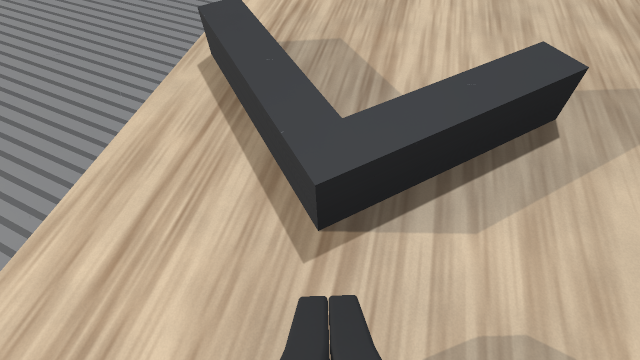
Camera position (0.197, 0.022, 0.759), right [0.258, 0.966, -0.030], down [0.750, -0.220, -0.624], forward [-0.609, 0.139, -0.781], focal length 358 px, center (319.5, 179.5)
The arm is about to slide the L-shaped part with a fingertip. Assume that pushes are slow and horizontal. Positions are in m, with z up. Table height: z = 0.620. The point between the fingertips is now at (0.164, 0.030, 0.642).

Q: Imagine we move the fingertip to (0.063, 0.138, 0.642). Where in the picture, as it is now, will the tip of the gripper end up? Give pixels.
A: (473, 78)

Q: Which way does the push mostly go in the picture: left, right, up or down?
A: up

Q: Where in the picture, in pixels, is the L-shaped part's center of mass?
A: (348, 102)

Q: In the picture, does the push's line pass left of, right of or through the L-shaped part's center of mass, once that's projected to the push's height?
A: Right of it

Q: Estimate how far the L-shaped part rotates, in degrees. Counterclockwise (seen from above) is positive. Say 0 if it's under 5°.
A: 20
